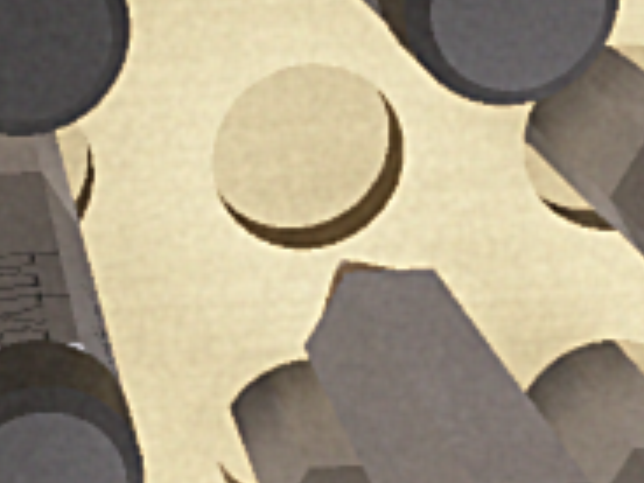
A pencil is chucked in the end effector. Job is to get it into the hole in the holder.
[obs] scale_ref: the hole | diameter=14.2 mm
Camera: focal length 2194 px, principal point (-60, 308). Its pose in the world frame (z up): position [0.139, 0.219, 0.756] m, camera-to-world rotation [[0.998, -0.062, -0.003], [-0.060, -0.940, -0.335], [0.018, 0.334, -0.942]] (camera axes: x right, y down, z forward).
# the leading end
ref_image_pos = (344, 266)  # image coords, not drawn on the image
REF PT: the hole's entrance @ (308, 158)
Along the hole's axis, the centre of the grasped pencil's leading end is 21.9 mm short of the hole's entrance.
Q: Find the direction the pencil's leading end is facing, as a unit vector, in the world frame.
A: [0.00, 0.00, -1.00]
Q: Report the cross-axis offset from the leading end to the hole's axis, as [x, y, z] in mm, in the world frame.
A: [1.5, 1.0, 0.0]
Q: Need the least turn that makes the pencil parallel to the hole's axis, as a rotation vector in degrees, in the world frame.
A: [0, 0, 0]
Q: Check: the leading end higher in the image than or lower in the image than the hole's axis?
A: Lower
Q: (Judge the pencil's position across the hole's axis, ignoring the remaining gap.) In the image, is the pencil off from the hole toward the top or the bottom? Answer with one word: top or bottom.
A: bottom
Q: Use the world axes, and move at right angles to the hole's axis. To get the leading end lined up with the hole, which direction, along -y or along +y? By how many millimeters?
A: +y, 1.0 mm
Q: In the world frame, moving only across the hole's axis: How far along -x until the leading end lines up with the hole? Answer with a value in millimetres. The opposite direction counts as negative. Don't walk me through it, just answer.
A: -1.5
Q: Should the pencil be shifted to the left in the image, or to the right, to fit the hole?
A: It should be shifted to the right.
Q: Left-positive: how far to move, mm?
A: -1.5 mm
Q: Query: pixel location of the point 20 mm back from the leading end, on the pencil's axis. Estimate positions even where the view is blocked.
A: (413, 381)
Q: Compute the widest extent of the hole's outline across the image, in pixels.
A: 196 px
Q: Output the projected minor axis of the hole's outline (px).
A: 181 px
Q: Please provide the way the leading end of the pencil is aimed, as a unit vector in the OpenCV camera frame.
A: [-0.02, -0.33, 0.94]
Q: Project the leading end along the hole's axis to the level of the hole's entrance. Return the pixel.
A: (287, 172)
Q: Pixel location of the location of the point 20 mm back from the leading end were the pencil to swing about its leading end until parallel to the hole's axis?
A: (413, 381)
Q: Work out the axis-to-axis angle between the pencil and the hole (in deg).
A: 0.0 degrees
